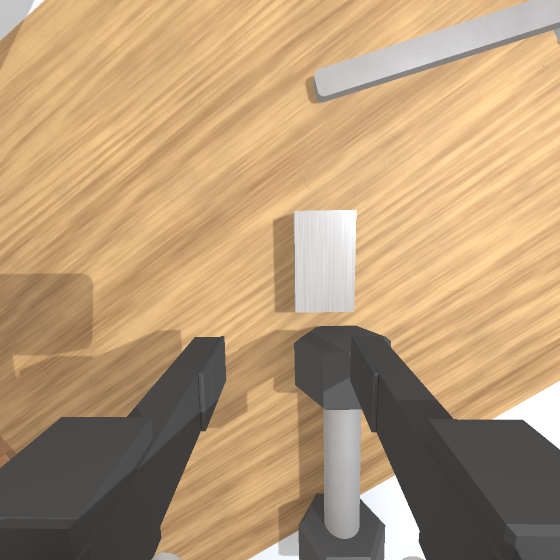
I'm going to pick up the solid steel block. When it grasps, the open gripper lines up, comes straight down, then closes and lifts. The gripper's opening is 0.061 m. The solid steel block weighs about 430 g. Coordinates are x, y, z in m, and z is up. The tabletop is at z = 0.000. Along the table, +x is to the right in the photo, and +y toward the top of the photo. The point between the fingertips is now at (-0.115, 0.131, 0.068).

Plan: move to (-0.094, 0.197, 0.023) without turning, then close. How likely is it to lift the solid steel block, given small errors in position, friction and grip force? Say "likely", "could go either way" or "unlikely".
could go either way

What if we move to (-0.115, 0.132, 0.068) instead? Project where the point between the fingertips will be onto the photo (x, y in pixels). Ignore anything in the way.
(287, 357)

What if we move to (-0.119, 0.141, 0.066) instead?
(280, 337)

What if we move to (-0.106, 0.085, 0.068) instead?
(303, 443)

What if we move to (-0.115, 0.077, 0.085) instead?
(287, 484)

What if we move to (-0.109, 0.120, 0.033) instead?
(297, 351)

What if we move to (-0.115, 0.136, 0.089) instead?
(287, 368)

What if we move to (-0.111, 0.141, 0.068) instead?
(295, 339)

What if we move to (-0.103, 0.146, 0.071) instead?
(313, 331)
